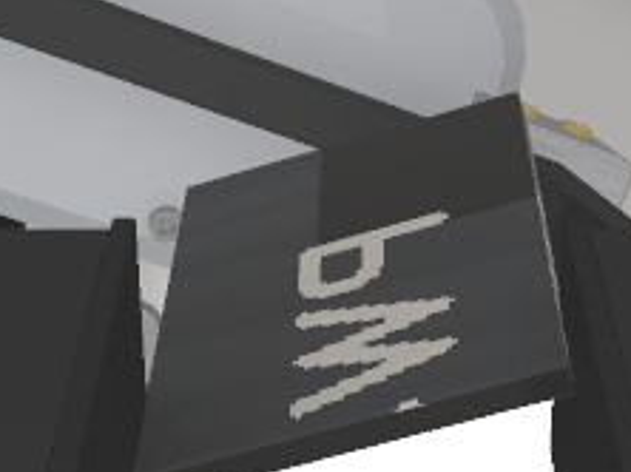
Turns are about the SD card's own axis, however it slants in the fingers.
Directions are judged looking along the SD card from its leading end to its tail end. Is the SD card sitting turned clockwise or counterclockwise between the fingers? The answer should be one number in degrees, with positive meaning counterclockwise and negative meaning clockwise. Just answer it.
-18

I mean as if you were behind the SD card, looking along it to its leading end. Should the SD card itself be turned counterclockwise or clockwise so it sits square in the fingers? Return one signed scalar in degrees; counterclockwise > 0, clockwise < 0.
-18
